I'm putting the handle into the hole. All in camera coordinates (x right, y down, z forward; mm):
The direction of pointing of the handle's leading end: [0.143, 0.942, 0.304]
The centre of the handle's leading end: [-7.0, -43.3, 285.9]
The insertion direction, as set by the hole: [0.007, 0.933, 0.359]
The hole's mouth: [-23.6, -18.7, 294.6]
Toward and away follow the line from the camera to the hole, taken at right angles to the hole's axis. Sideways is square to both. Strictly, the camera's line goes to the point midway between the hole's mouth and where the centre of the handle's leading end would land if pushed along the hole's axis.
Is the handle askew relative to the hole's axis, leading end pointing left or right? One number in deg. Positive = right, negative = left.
8
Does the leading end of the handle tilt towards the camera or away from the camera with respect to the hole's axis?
towards
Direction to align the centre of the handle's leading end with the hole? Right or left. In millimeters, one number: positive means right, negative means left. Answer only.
-16.8
